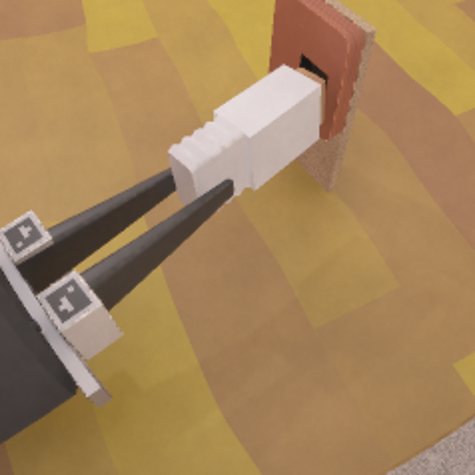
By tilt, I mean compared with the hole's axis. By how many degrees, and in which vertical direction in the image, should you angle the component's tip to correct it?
9° down
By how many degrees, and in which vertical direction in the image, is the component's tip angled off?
9° up
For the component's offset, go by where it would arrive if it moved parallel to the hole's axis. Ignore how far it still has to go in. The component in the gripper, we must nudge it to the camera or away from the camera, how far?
Away from the camera, 4.3 mm.
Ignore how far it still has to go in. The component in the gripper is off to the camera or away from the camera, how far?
To the camera, 4.3 mm.
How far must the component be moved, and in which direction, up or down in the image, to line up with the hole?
3.2 mm up
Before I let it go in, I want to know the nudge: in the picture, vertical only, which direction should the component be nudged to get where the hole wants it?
Up
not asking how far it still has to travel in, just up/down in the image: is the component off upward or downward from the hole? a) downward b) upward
a
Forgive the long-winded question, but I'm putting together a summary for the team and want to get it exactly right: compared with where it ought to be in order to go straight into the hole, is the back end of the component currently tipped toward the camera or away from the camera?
Toward
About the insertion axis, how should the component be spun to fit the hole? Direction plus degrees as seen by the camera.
CW 7°
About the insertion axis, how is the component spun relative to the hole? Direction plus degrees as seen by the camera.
CCW 7°
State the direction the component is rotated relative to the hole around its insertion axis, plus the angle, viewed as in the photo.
counterclockwise, 7°
